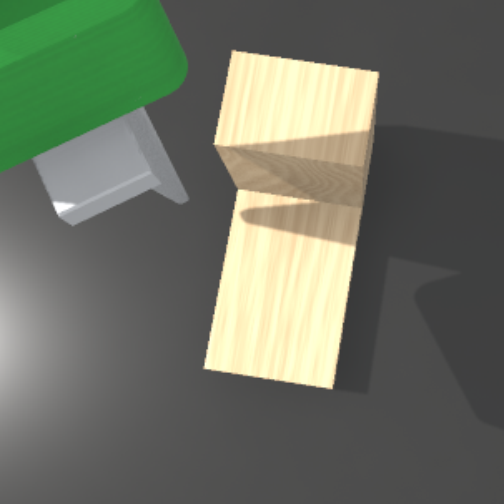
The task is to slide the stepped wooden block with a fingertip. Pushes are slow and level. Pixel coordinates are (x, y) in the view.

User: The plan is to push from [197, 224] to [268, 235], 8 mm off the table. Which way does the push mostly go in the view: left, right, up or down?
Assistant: right

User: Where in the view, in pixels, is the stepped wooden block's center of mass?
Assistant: [297, 192]

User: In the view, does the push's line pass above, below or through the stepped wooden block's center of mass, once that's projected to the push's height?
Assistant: Below it

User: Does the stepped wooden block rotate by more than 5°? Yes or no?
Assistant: Yes
